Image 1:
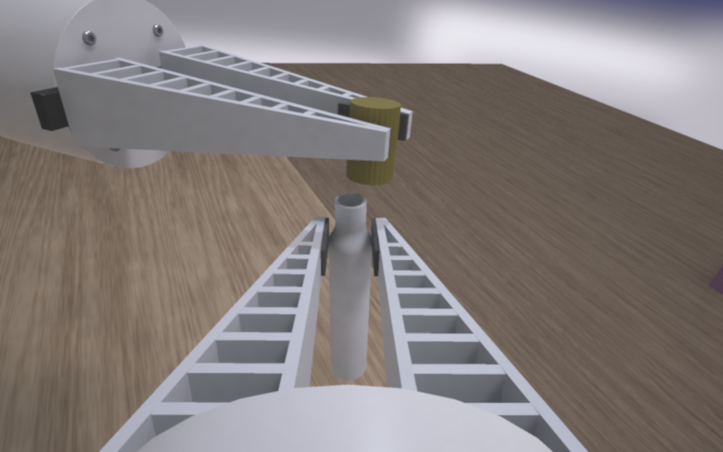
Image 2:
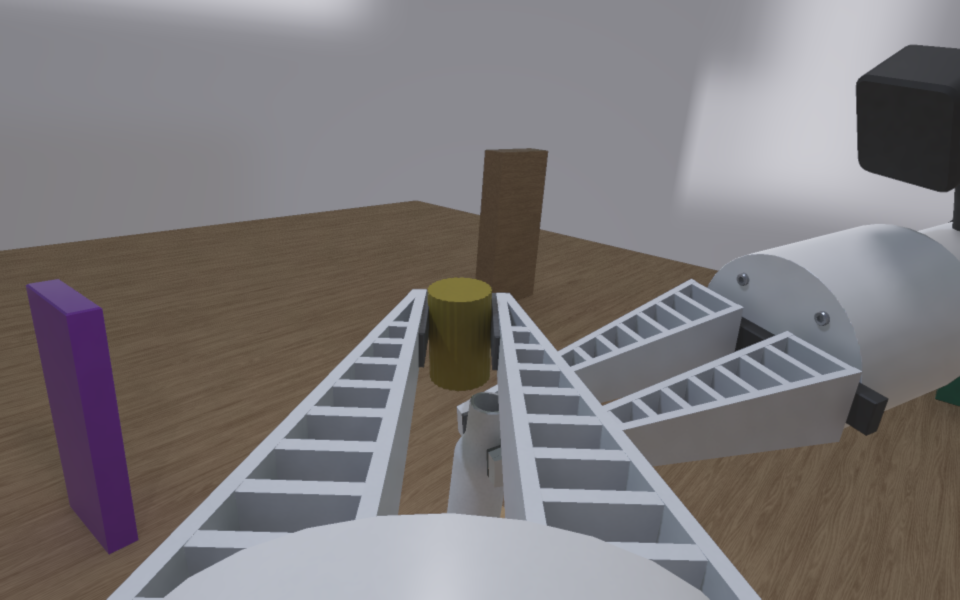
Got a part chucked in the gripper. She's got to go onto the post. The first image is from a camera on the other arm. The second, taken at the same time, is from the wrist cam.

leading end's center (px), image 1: (369, 176)
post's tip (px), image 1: (350, 200)
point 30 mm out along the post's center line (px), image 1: (351, 120)
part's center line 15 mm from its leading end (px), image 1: (372, 137)
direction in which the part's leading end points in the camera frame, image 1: [-0.07, 0.88, 0.47]
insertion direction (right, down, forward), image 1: [-0.03, 0.83, 0.55]
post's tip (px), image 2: (489, 402)
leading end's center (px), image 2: (459, 375)
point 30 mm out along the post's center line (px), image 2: (502, 309)
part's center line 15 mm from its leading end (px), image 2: (459, 329)
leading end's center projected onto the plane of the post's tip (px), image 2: (457, 392)
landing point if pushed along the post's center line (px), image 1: (369, 190)

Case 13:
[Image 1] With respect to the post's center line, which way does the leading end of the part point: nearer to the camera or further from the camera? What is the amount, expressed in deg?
5.3° nearer

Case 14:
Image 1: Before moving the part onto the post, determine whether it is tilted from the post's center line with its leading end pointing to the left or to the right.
left

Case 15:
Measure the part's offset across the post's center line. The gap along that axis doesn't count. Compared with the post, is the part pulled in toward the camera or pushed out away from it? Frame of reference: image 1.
Pushed out

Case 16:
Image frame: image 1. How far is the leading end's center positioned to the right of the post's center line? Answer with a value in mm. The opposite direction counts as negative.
6.7

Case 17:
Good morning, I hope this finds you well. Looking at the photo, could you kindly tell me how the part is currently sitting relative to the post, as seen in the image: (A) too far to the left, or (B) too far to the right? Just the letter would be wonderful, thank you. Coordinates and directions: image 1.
B

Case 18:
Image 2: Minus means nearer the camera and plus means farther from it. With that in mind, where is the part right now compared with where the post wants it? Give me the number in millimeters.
+2.7 mm

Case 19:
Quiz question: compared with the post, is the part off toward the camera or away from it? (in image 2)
Away from it

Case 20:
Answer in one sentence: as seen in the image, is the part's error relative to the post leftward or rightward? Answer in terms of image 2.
Its error is leftward.

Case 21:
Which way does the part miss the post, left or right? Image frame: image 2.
left
